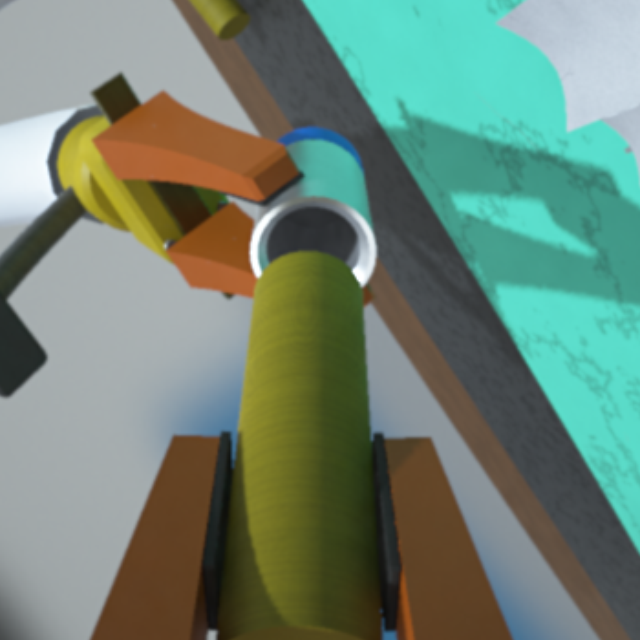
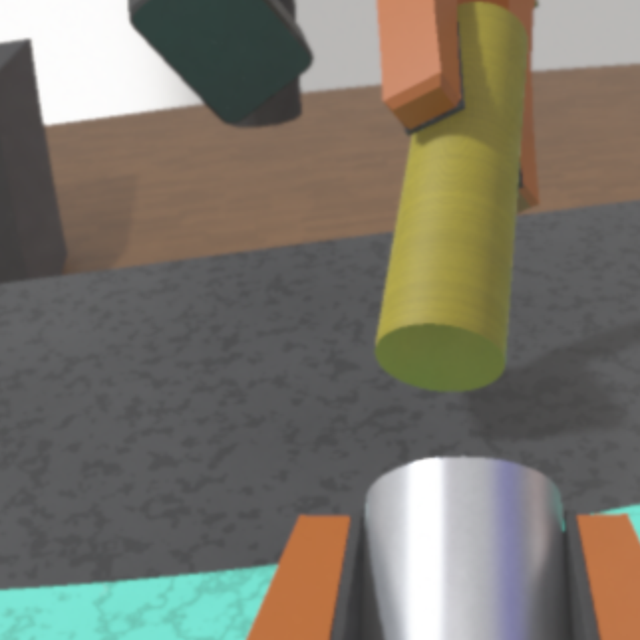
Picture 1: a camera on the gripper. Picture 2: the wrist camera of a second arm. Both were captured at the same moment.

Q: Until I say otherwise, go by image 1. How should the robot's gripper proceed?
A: Swing the held piece's back end 7 deg toward the viewer, pivoting on its leading end. Shift the held piece 1.1 mm to the right and 3.6 mm away from the viewer. Then guide it straight in.
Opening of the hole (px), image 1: [313, 254]
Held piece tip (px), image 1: [308, 296]
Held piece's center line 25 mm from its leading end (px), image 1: [306, 382]
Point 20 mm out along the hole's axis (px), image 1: [313, 297]
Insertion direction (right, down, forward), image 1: [-0.04, -0.36, 0.93]
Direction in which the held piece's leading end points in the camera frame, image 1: [-0.02, -0.47, 0.88]
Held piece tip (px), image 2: [439, 359]
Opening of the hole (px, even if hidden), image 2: [463, 504]
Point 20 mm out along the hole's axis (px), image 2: [462, 389]
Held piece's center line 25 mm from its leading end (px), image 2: [454, 238]
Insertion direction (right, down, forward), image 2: [0.02, 0.73, -0.68]
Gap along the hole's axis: 26.3 mm
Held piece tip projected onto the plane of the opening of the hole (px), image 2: [438, 506]
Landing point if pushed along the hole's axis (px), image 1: [308, 239]
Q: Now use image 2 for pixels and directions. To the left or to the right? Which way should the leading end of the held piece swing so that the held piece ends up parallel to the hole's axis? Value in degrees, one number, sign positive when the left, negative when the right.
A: -5
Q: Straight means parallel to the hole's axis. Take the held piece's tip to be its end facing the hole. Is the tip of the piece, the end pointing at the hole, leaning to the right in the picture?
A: No
